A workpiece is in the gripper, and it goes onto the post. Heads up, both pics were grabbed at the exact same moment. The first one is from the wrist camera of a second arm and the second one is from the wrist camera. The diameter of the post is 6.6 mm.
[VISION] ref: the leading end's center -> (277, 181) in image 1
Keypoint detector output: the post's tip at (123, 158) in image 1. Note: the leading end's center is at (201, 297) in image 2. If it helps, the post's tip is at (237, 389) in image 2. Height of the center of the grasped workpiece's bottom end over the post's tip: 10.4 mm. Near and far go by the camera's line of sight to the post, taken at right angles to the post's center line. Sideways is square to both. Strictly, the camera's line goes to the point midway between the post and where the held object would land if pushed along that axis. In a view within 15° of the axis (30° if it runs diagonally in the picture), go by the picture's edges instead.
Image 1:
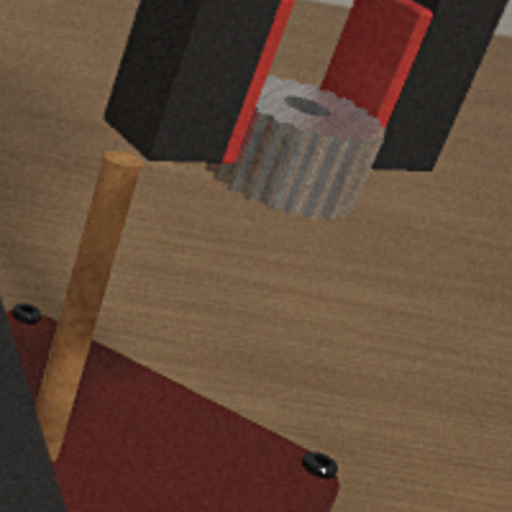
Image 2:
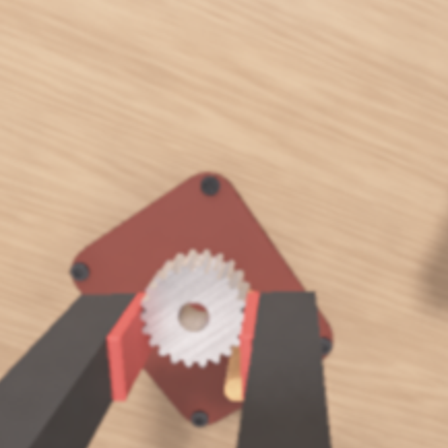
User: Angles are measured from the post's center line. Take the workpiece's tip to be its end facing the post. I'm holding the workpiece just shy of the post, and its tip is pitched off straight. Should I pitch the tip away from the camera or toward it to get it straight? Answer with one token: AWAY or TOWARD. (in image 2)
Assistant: TOWARD
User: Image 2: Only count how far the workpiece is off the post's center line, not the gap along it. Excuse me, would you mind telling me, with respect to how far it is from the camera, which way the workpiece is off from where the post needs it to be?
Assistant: Too near the camera
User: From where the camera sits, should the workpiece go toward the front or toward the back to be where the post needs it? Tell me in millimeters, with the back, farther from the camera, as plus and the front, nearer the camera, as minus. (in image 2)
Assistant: +28.1 mm
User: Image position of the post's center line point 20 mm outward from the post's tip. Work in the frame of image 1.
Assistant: (153, 49)
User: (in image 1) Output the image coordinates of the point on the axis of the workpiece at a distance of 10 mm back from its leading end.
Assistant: (300, 122)
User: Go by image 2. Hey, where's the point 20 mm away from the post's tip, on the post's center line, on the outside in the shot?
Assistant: (231, 434)
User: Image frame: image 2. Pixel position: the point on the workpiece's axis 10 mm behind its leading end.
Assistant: (195, 312)
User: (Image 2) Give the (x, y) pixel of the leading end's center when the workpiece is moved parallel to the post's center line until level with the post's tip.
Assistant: (206, 281)
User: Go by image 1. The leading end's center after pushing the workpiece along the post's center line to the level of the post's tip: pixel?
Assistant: (256, 242)
